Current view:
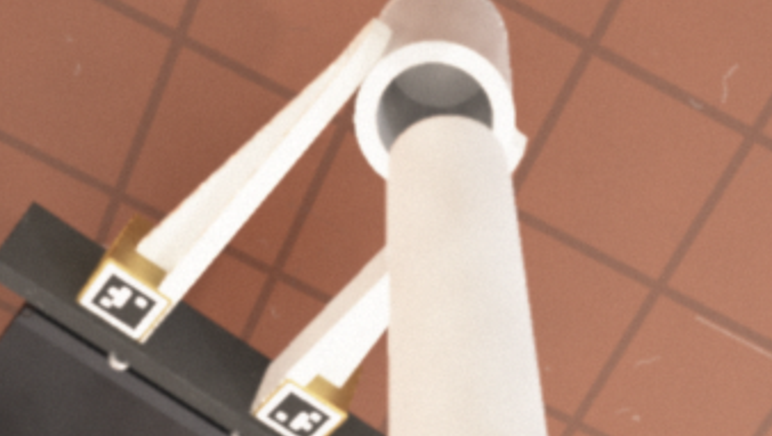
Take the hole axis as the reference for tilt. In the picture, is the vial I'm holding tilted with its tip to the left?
Yes

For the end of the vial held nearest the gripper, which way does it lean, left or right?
right

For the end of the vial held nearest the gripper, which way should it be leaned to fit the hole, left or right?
left

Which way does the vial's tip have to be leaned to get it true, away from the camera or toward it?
Away

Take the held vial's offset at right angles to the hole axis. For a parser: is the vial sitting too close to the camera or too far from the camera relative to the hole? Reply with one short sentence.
It is too close to the camera.

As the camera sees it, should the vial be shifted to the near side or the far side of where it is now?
the far side

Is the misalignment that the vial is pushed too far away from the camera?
No

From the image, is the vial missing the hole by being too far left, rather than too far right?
No

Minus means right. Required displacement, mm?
2.8 mm
